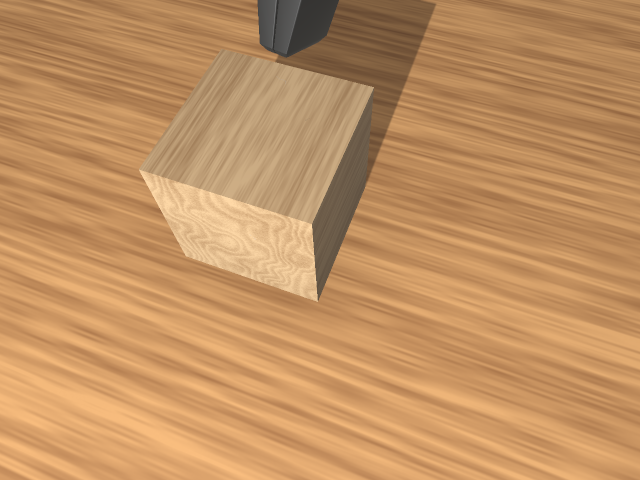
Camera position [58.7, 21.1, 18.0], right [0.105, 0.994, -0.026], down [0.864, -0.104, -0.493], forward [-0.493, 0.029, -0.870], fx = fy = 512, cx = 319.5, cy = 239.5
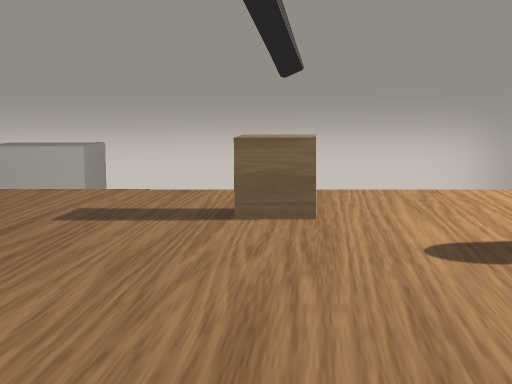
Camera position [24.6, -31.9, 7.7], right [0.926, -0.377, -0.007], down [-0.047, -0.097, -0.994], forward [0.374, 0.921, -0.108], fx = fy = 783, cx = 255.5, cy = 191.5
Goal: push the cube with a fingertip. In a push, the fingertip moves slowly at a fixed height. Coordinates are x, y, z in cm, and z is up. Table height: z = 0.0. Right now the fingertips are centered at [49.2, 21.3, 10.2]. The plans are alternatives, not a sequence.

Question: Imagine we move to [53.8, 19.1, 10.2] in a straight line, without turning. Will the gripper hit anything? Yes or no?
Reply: No

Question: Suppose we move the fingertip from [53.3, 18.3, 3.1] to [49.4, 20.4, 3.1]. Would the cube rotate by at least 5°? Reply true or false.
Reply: true

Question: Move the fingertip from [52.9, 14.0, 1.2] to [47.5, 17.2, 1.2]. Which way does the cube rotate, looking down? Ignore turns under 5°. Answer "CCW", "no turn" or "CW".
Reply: CW

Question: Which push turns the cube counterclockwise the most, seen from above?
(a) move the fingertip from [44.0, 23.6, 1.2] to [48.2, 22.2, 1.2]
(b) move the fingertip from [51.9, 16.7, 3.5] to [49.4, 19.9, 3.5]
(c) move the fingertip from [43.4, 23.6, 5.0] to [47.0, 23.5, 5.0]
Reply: (b)

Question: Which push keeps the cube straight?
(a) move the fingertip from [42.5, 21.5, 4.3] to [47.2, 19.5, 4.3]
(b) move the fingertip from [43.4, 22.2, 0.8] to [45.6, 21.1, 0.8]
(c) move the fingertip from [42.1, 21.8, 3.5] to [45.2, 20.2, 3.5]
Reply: (b)

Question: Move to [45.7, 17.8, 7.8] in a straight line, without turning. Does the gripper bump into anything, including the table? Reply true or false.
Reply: false
